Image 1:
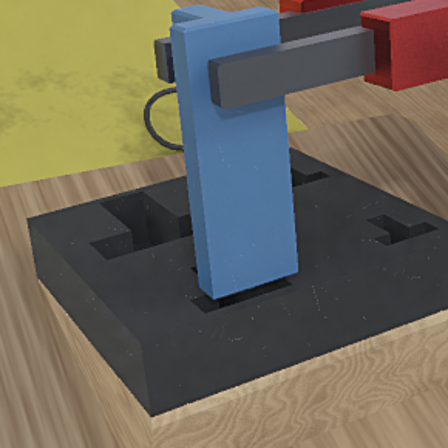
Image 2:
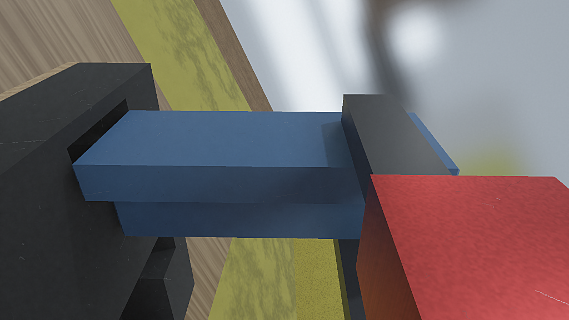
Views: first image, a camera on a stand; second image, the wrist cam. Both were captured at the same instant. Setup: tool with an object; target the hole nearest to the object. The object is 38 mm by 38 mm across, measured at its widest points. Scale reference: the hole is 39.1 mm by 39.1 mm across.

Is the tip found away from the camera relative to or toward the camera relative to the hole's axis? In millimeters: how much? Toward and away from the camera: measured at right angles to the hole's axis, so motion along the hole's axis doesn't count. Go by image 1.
Away, 4.0 mm
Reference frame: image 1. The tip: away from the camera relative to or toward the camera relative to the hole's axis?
Away
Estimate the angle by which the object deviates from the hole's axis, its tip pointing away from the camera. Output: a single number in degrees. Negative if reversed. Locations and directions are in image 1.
0
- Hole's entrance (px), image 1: x=226, y=280
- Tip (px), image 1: x=234, y=270
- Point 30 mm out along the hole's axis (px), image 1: x=219, y=212
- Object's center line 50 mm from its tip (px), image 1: x=222, y=155
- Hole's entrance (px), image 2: x=115, y=169
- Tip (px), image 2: x=116, y=182
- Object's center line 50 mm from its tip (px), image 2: x=259, y=183
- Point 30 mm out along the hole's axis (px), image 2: x=199, y=170
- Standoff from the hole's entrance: 2.0 mm
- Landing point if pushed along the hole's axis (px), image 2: x=110, y=182
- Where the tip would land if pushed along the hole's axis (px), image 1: x=234, y=275
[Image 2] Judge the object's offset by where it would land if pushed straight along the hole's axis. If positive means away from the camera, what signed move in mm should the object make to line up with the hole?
+2.9 mm
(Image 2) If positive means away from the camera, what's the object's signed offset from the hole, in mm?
-2.9 mm
